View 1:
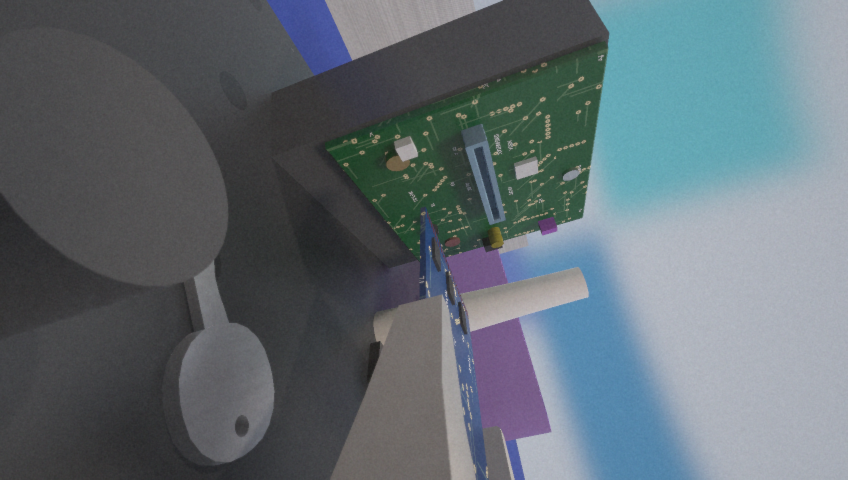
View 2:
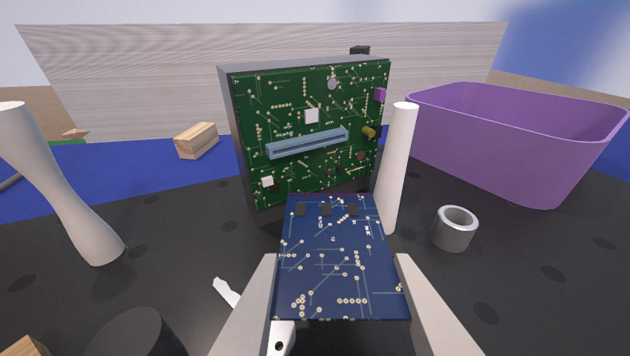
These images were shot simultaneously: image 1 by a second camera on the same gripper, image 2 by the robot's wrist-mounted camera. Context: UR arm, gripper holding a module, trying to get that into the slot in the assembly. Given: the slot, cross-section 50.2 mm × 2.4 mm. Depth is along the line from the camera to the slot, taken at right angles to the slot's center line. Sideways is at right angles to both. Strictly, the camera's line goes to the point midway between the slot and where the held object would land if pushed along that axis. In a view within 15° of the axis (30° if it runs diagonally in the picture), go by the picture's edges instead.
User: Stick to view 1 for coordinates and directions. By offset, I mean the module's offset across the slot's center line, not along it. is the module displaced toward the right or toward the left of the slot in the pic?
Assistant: toward the left
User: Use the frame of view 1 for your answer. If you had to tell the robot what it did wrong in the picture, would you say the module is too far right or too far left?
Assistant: I'd say it's too far left.
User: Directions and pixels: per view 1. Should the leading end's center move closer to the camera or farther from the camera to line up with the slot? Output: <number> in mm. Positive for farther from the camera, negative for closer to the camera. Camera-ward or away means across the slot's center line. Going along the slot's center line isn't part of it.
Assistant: -0.1
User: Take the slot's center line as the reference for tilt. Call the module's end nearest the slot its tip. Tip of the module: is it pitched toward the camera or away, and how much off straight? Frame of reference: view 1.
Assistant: Away, 28.4°
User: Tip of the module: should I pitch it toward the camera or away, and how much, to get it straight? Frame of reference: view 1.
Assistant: Toward, 28.4°
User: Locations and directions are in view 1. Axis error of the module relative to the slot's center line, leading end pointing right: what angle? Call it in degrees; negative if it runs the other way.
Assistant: 3.0
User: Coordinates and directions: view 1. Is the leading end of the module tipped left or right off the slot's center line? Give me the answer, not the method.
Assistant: right
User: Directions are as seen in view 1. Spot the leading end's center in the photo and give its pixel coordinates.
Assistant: (446, 265)
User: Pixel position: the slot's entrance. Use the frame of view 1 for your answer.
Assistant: (488, 189)
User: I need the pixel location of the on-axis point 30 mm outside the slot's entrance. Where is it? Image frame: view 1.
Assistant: (511, 262)
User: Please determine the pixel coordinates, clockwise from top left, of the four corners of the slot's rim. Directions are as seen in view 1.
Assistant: (473, 149), (481, 147), (499, 219), (494, 221)
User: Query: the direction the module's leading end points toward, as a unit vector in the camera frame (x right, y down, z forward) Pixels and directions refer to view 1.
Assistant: [0.00, -0.58, 0.82]
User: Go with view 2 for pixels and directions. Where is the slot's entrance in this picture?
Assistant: (311, 144)
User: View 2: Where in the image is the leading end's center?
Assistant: (329, 193)
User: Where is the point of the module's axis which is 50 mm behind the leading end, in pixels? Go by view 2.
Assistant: (336, 269)
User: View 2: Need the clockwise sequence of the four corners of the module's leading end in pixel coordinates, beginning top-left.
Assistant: (289, 192), (371, 192), (370, 194), (289, 194)
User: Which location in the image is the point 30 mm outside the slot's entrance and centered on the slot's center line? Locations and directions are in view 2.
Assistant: (338, 166)
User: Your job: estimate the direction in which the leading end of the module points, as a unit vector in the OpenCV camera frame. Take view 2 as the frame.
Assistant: [0.00, -0.58, 0.82]
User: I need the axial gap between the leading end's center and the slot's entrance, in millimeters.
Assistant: 24.9 mm
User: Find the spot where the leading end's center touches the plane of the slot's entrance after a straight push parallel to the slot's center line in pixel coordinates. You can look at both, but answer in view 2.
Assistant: (310, 173)
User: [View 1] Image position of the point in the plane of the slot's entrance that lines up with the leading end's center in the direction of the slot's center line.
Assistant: (433, 205)
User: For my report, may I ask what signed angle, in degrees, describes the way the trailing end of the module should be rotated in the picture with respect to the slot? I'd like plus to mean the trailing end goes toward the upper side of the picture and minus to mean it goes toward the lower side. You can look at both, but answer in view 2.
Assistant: +22.6°
